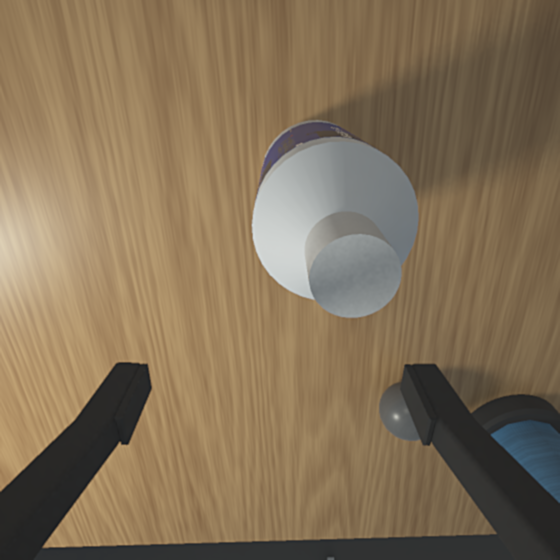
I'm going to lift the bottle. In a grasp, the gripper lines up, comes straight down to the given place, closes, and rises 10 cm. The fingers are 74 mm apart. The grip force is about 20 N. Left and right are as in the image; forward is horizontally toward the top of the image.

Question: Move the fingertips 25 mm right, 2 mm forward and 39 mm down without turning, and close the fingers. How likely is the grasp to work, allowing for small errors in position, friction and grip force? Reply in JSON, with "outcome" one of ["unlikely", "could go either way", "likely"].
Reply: {"outcome": "unlikely"}

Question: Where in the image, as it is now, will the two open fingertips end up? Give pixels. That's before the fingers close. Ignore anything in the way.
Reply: (245, 304) and (440, 305)

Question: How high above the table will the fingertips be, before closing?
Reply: 133 mm
